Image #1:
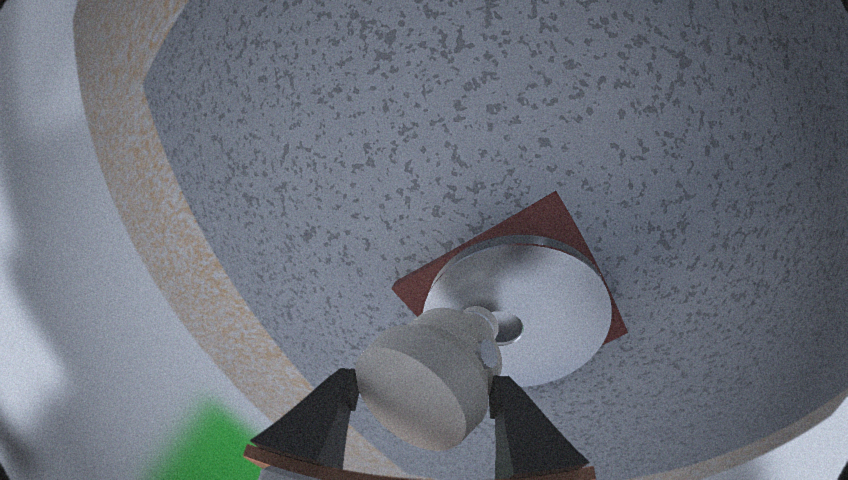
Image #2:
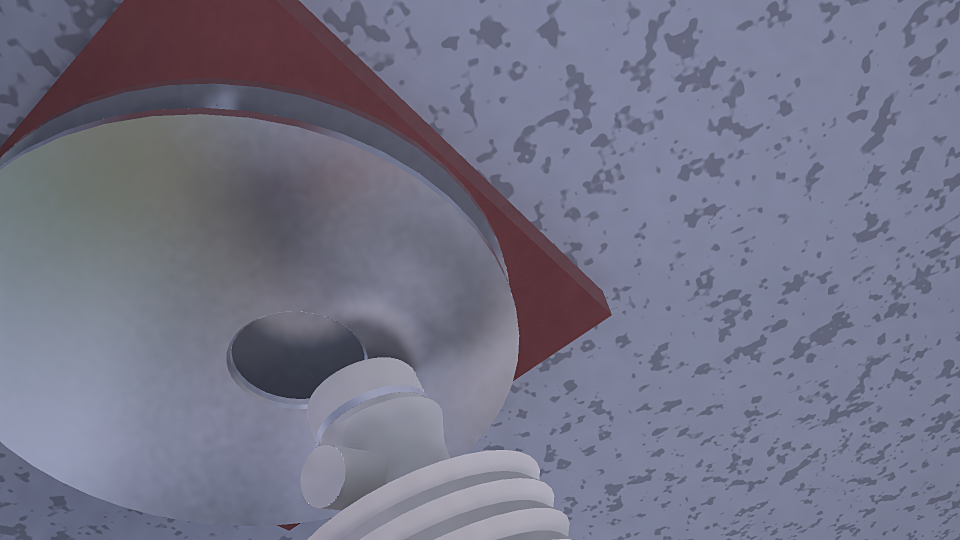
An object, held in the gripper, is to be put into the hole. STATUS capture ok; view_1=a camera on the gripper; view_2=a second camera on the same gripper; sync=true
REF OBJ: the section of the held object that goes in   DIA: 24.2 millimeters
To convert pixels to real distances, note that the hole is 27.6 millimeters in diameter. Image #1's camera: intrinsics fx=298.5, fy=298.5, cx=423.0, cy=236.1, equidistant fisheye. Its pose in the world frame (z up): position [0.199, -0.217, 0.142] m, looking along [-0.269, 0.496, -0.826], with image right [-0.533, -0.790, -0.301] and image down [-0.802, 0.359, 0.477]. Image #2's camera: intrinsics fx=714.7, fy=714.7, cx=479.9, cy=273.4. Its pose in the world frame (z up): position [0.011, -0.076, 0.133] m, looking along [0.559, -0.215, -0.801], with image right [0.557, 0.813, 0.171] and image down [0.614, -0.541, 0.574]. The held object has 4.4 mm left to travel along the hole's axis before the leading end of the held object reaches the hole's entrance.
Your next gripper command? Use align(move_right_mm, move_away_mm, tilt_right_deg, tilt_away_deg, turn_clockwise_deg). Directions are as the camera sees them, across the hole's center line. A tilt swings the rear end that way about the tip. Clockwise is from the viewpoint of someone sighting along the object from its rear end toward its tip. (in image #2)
align(-13.4, -3.8, -20, -7, 0)

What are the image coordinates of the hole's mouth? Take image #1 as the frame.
(499, 329)

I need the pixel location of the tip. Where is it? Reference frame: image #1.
(479, 324)

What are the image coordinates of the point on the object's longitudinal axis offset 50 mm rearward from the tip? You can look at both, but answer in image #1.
(434, 373)

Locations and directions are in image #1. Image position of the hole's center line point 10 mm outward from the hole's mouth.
(498, 341)

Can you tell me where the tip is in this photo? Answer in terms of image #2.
(361, 393)

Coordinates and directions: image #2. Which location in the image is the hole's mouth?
(298, 363)

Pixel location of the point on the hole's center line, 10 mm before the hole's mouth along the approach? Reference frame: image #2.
(294, 398)

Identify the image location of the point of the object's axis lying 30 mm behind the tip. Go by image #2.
(413, 518)

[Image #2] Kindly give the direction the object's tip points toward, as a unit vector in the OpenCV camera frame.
[-0.43, -0.69, 0.58]

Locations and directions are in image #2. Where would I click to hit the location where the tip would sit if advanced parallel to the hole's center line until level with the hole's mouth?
(361, 377)

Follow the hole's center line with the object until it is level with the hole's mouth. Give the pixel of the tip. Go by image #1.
(480, 319)

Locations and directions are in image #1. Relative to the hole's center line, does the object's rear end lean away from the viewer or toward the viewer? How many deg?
Toward, 12 degrees

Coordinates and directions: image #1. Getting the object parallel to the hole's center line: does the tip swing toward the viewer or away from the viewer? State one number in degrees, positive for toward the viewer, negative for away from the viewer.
12
